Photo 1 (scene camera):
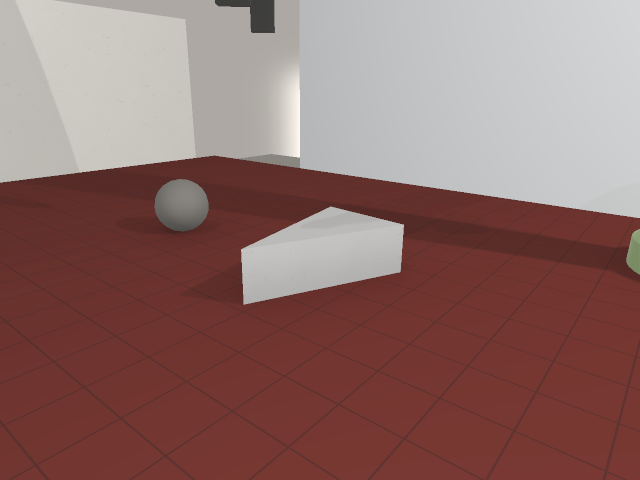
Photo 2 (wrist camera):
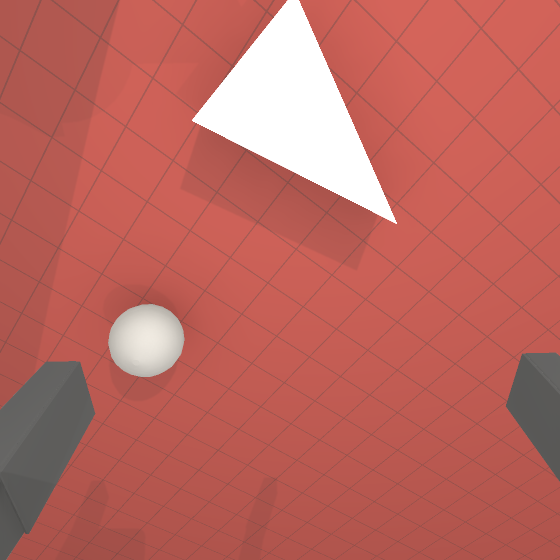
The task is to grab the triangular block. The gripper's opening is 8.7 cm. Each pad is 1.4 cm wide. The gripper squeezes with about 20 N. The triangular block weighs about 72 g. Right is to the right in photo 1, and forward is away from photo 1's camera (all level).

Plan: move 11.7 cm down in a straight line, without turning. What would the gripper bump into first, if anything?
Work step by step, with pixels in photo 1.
Path of the gripper's tip: (251, 21) to (258, 239)
Height above the table: 13.6 cm to 1.9 cm
After 10.7 cm, a finger hits the triangular block at (248, 246).
Answer: The triangular block
